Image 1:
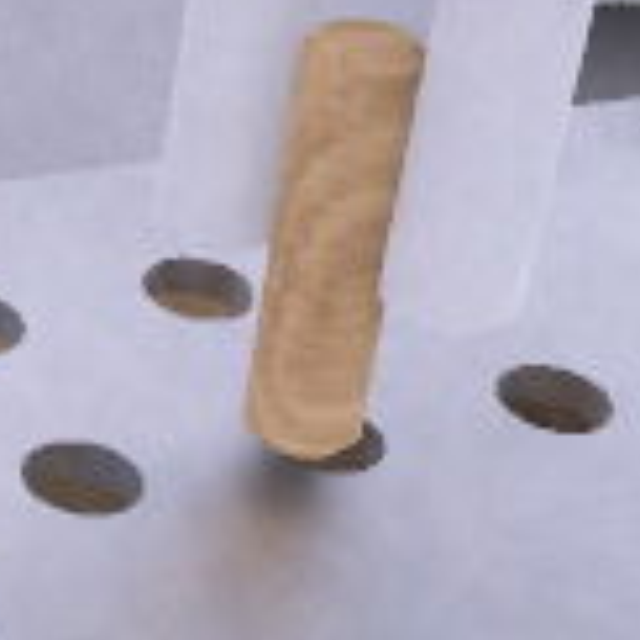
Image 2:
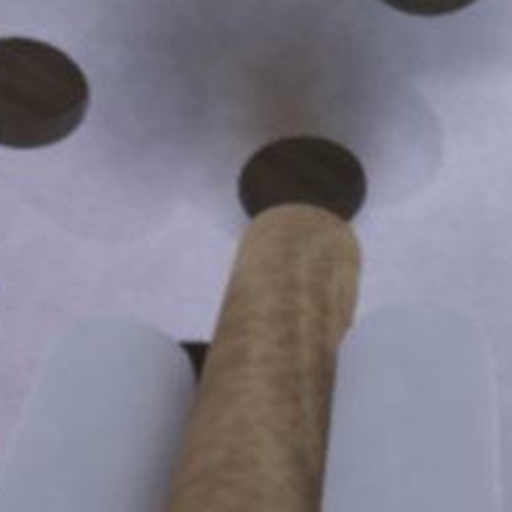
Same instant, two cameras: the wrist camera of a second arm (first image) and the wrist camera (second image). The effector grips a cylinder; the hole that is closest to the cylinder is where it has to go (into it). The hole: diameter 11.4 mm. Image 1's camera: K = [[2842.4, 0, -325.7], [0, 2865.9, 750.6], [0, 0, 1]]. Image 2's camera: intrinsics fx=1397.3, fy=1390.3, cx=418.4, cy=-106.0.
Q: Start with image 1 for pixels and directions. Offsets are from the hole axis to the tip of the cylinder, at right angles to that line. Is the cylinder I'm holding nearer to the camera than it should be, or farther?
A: It's nearer than it should be.
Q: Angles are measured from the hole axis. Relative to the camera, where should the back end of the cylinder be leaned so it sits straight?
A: Toward the camera
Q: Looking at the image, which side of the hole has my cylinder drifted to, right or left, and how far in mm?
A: Left, 2 mm
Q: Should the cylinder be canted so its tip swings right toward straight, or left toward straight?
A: Left
